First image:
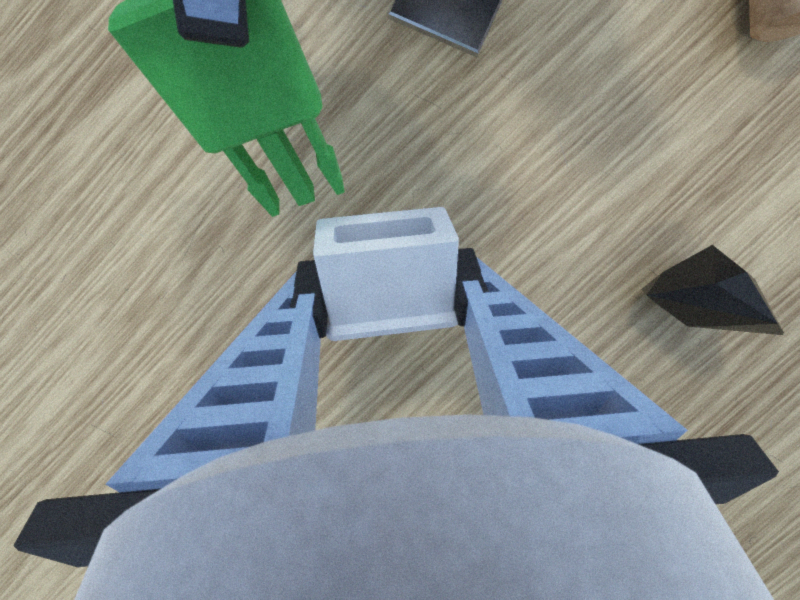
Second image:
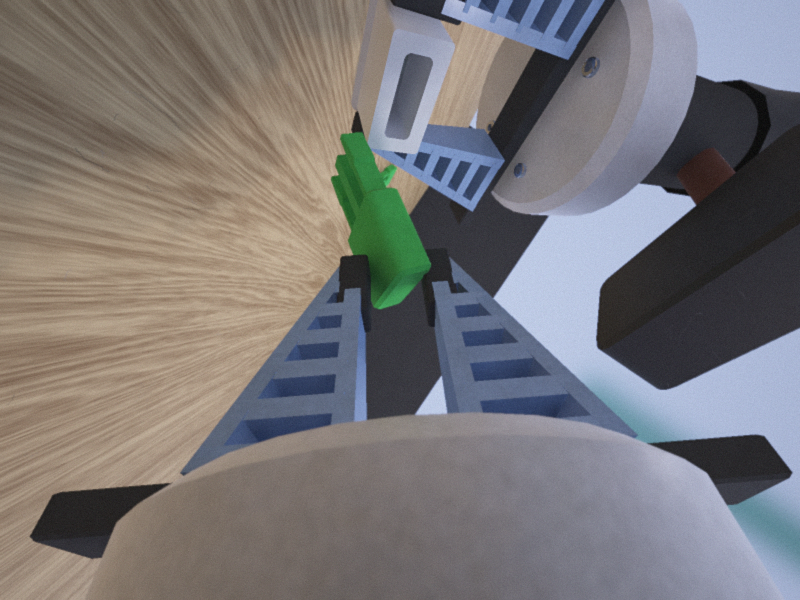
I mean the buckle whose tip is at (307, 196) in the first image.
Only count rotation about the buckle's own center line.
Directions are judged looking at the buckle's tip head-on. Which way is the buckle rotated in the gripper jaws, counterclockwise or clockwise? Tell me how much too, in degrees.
Counterclockwise, 20°

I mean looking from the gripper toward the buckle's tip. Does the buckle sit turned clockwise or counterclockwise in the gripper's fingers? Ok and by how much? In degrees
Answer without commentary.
Clockwise, 20°

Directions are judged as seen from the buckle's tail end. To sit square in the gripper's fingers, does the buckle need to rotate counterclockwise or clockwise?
Counterclockwise

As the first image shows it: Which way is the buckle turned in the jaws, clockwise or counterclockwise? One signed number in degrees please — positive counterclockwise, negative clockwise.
-20
